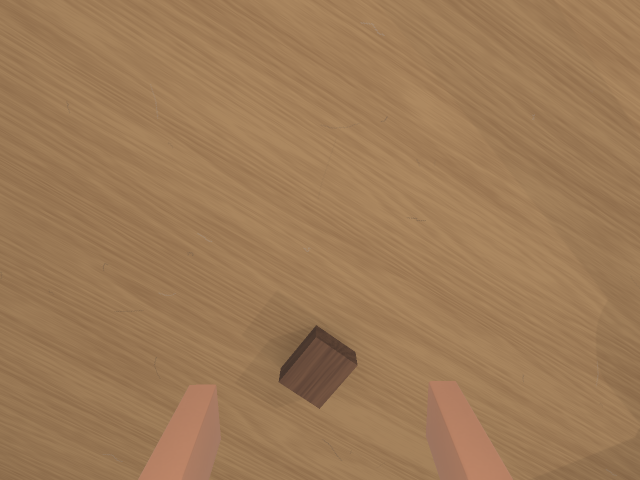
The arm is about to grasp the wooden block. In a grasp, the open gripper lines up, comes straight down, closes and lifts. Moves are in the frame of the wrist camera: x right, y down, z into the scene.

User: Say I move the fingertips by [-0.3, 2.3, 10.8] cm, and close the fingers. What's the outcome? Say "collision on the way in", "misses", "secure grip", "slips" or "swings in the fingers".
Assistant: secure grip

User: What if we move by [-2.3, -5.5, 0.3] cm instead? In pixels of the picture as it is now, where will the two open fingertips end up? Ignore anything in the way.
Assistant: [145, 226] and [349, 223]

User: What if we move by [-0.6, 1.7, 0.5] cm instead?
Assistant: [203, 464] and [405, 461]

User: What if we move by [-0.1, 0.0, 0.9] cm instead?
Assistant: [222, 402] and [418, 399]

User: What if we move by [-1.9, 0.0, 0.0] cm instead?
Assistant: [153, 412] and [362, 409]

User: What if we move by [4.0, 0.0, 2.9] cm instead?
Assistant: [350, 383] and [522, 380]

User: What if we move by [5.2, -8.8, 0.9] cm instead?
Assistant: [392, 119] and [587, 116]

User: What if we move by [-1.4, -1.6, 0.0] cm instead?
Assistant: [170, 358] and [378, 355]
